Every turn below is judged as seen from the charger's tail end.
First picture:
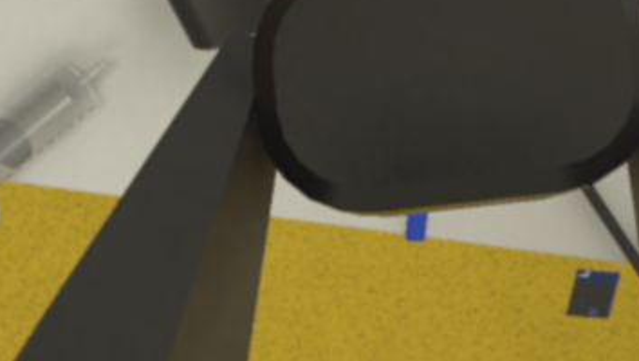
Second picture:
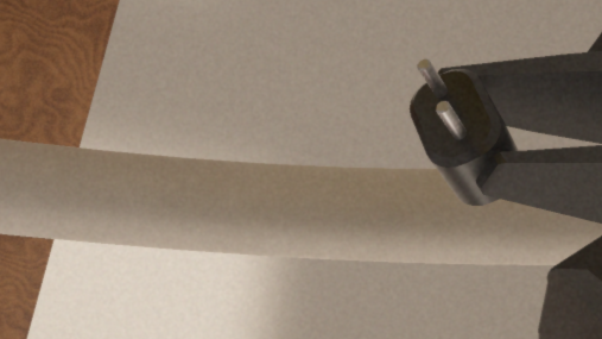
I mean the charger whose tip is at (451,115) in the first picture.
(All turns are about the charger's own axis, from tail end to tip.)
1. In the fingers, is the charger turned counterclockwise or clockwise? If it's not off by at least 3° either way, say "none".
counterclockwise
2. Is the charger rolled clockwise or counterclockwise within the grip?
counterclockwise
